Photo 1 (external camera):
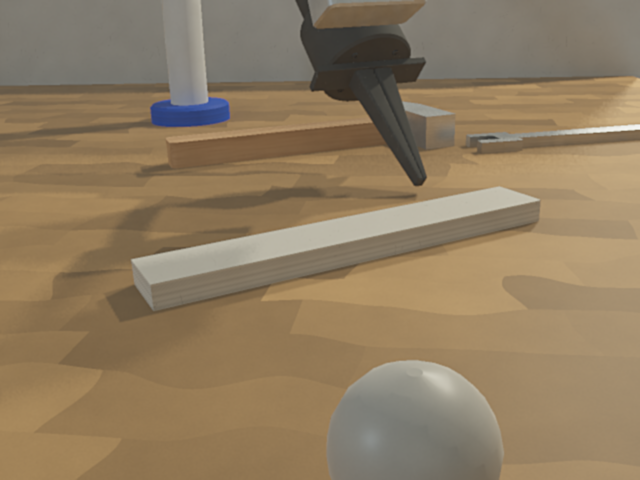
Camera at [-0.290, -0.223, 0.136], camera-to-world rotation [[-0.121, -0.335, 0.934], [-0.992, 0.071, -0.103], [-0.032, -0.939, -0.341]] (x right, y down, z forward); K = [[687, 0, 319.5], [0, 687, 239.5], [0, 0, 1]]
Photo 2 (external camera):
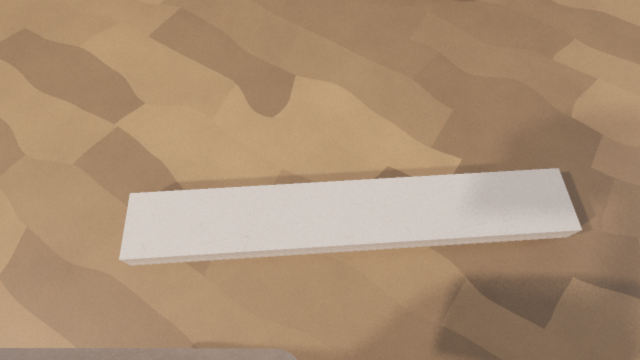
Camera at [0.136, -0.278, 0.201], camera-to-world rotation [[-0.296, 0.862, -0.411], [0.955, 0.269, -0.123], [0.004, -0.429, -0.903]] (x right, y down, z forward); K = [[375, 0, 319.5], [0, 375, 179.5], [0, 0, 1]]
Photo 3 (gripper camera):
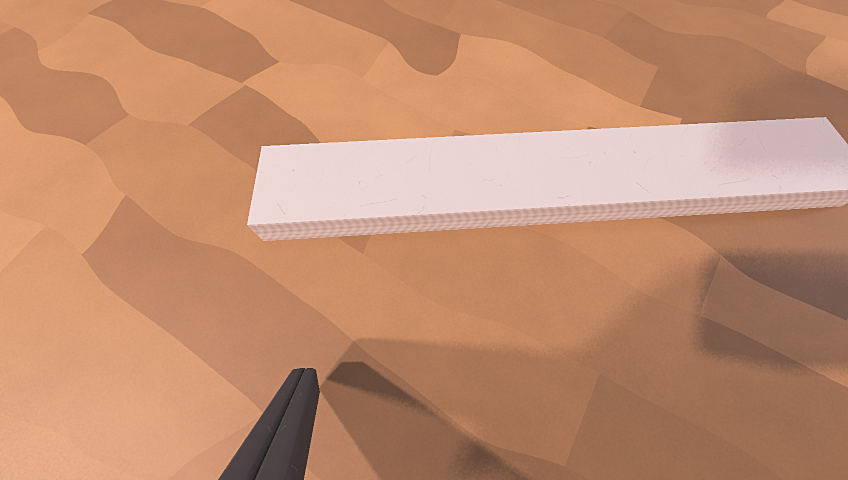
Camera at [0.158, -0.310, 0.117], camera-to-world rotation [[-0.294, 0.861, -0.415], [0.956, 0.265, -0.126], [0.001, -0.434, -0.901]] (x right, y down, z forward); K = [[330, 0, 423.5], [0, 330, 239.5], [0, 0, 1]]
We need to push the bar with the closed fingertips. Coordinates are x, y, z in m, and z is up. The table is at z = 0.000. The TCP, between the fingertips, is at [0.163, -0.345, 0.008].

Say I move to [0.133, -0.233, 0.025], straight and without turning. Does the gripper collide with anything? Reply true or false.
false

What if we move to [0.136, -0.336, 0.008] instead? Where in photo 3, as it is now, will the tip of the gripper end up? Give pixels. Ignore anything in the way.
[367, 304]

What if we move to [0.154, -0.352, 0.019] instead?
[287, 338]

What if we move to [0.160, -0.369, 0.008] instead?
[245, 345]

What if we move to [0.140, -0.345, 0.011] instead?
[334, 304]

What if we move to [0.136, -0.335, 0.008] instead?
[371, 307]

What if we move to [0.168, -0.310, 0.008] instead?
[410, 434]
